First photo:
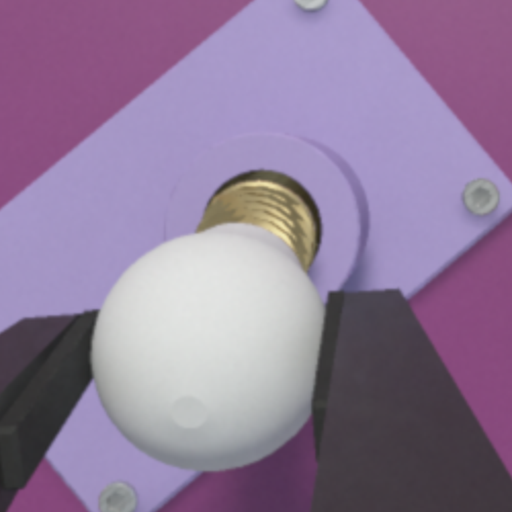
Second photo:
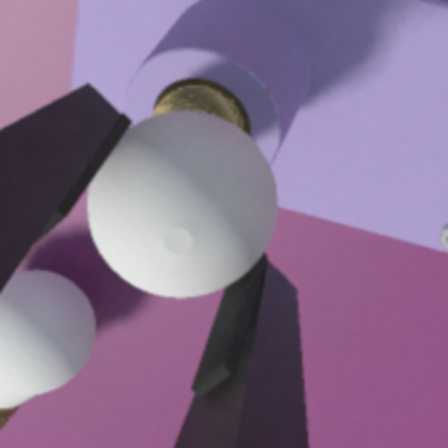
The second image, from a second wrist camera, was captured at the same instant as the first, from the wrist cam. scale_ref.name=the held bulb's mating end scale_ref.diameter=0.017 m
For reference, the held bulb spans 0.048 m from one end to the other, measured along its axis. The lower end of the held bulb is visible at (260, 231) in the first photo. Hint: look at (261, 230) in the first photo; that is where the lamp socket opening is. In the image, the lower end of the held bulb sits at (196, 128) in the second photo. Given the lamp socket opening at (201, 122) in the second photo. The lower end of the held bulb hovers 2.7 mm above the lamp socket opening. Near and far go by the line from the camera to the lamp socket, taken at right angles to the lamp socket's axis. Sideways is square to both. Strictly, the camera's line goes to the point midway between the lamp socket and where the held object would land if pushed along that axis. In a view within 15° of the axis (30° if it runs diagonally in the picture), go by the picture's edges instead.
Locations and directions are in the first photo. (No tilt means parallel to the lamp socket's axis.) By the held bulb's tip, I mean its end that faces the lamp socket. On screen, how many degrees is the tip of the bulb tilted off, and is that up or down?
19°, up
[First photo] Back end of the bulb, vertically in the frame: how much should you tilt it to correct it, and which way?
19°, up
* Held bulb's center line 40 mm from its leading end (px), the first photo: (205, 371)
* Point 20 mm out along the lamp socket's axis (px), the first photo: (238, 240)
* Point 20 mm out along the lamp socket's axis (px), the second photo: (164, 182)
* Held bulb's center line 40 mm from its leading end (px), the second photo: (182, 217)
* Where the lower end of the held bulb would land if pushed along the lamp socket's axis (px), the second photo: (201, 121)
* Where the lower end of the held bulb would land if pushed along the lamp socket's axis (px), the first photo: (262, 230)
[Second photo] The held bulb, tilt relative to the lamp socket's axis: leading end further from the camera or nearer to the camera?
Further
